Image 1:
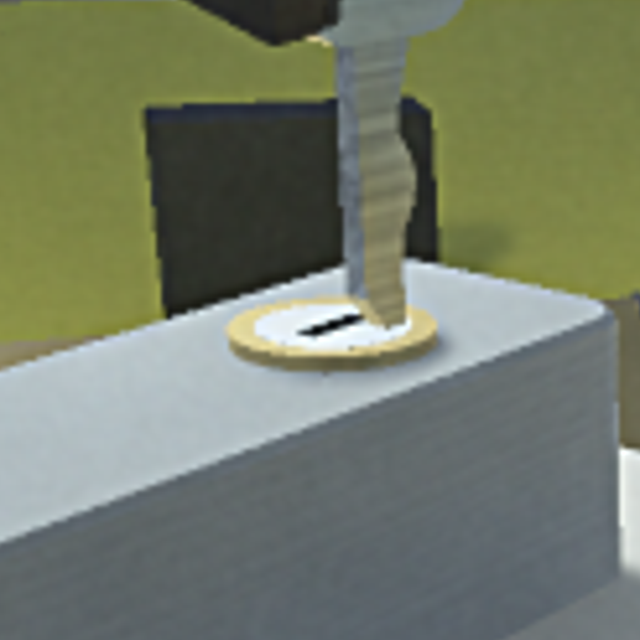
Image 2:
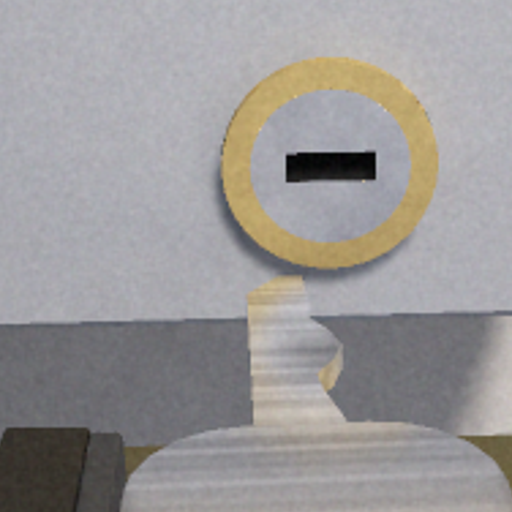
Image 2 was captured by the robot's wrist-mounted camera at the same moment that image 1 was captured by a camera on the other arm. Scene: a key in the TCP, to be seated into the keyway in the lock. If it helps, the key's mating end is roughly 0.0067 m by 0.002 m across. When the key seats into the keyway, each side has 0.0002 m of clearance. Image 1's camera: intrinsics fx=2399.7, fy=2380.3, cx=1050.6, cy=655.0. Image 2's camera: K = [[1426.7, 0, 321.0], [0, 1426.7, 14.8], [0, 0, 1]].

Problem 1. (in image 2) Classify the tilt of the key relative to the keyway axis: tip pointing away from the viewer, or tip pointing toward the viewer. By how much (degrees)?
Toward, 1°
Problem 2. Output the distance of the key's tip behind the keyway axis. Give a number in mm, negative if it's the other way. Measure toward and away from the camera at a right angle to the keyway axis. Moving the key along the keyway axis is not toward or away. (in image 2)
+8.6
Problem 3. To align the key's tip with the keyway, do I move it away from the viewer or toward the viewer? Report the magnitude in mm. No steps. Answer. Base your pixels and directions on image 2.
Toward, 8.6 mm
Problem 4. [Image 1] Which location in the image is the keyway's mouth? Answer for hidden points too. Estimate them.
(333, 325)
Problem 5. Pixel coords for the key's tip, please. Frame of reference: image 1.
(386, 324)
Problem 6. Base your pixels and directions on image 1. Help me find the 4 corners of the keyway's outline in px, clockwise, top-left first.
(292, 333), (351, 313), (373, 318), (314, 338)
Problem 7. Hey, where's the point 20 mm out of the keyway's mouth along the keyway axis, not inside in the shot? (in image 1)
(316, 90)
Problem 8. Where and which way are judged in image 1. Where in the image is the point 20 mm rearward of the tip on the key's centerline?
(376, 79)
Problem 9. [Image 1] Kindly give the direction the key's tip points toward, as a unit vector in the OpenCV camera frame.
[-0.07, 0.91, 0.41]
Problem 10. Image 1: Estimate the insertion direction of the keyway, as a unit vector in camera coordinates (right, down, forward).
[-0.06, 0.91, 0.42]
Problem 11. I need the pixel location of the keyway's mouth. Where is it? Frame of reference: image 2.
(330, 166)
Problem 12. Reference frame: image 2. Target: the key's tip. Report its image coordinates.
(289, 288)
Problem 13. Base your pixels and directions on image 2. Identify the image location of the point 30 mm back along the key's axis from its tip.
(315, 507)
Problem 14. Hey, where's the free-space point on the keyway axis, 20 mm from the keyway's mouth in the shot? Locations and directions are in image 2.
(350, 267)
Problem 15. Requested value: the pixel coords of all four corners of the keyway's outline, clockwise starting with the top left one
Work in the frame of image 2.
(285, 153), (375, 151), (375, 180), (285, 182)
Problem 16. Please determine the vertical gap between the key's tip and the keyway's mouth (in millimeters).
2.6 mm
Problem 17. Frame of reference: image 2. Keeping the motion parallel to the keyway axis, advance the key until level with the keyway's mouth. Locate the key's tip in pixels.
(287, 274)
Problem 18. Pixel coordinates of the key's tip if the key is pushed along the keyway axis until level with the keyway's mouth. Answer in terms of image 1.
(388, 355)
